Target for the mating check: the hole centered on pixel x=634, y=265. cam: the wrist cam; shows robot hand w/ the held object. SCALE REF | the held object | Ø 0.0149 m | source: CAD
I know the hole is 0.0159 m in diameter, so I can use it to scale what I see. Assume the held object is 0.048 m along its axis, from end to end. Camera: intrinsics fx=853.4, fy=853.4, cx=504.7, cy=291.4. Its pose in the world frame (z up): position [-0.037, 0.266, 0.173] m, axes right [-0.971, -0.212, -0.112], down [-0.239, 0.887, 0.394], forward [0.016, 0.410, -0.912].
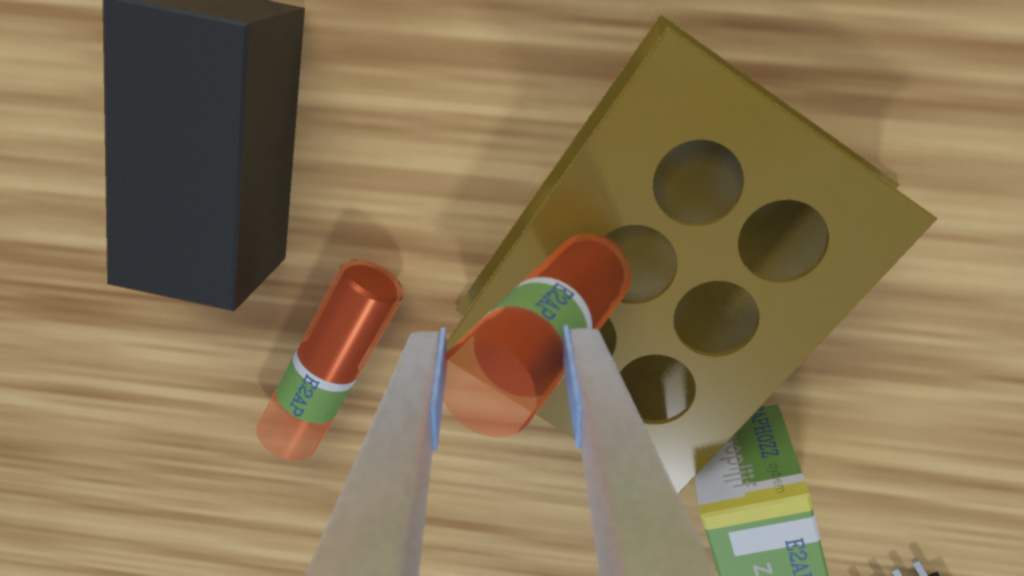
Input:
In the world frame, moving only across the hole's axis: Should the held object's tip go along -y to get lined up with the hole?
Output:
yes
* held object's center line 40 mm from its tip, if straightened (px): [588, 374]
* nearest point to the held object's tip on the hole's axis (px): [634, 269]
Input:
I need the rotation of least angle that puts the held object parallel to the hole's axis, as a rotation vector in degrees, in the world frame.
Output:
[3, -16, 0]
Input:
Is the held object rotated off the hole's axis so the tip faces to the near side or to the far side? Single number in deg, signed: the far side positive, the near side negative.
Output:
1
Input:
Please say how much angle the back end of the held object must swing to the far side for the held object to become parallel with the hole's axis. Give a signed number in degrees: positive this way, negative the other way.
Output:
1
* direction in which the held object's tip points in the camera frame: [0.39, -0.36, 0.85]
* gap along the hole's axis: 2 mm
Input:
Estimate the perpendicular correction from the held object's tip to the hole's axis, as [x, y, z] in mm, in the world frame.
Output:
[-7.2, -2.0, 0.0]
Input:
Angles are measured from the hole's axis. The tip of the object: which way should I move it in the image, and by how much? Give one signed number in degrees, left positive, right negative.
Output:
17°
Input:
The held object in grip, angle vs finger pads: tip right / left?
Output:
right
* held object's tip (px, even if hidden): [593, 270]
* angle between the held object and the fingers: 24°
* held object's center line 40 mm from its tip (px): [509, 363]
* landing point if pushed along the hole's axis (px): [593, 265]
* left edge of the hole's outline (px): [591, 265]
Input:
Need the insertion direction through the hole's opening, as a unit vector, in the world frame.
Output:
[0.00, 0.00, -1.00]
